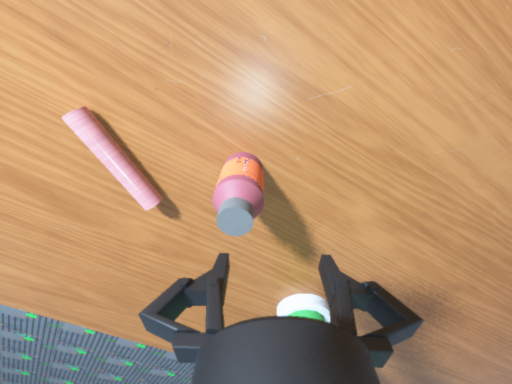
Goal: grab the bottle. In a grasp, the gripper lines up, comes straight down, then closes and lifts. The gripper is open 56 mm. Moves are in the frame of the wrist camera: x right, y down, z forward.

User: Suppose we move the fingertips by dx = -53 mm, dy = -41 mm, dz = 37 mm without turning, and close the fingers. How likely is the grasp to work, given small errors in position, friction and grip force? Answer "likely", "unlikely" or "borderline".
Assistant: unlikely
